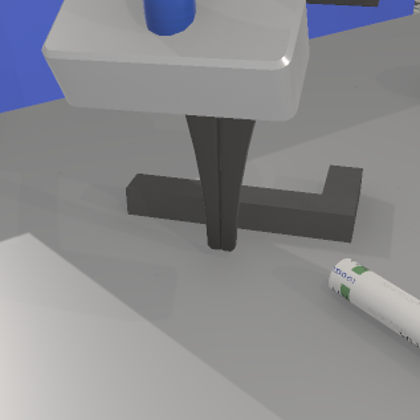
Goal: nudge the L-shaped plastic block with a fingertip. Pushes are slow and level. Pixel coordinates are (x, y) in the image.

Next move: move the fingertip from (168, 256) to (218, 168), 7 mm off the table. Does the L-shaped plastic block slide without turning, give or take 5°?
No

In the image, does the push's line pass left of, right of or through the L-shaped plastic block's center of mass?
Left of it

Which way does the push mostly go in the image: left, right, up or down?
up
